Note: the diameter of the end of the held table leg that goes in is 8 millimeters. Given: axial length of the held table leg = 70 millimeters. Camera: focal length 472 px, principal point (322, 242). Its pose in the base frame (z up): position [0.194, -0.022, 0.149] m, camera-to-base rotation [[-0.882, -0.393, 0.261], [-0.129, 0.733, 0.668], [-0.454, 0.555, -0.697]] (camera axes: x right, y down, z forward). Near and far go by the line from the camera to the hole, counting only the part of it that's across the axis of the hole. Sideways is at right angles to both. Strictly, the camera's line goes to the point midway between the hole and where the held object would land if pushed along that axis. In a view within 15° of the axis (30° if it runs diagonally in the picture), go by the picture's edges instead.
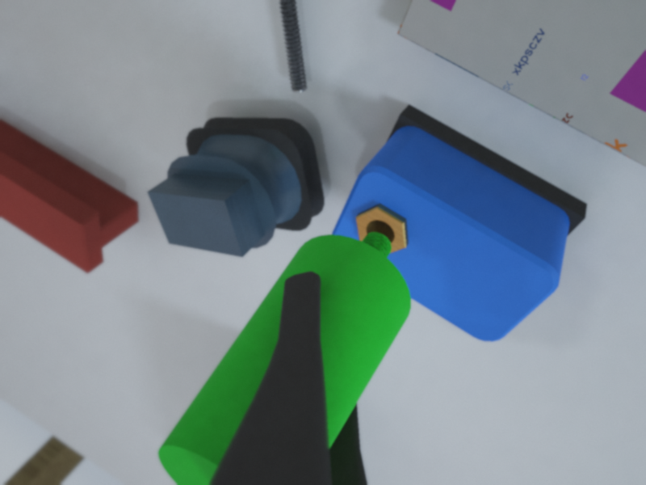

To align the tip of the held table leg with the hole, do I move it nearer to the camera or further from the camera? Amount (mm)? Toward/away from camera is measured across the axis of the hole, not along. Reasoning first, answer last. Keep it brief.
Tip at (377, 243), hole at (380, 233)
Gap along the axis ≈ 14.7 mm
Pushed straight in, it lands at (397, 214)
Its miss has a component of 24.5 px nearer to the camera
Scale that way ≈ 2.68 px/mm
Offset = 24.5 / 2.68 = 9.1 mm
Answer: further, 9.1 mm
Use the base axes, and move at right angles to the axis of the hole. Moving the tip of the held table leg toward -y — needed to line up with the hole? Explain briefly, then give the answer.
Move to the right ≈ -1.2 mm, along [-0.97, 0.24, 0.00]
Move further from the camera ≈ 9.1 mm, along [0.24, 0.97, 0.00]
y: -1.2 × 0.24 + 9.1 × 0.97 = 8.5 mm
Answer: no
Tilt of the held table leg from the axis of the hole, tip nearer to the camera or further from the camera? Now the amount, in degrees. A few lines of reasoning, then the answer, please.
Tip at (377, 243)
30 mm back along its center line: (327, 322)
If it were straight, that would be at (326, 320)
The difference has a component of 0.5 px further from the camera
At about 2.78 px/mm, that's 0.5 / 2.78 = 0.2 mm
Its rear end leans asin(0.2 / 30) = 0° that way
Answer: 0°
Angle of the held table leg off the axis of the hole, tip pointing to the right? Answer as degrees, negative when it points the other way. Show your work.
Tip at (377, 243)
30 mm back along its center line: (327, 322)
If it were straight, that would be at (326, 320)
The difference has a component of 1.3 px to the right
At about 4.62 px/mm, that's 1.3 / 4.62 = 0.3 mm
Its rear end leans asin(0.3 / 30) = 1° that way, so its tip points to the left
Answer: -1
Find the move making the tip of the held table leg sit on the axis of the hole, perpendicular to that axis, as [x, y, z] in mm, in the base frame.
[3.3, 8.6, 0.0]
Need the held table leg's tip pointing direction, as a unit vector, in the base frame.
[0.01, -0.01, -1.00]
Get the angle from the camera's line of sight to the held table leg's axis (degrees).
42°
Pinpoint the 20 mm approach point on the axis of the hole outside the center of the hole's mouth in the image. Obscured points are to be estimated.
(352, 273)
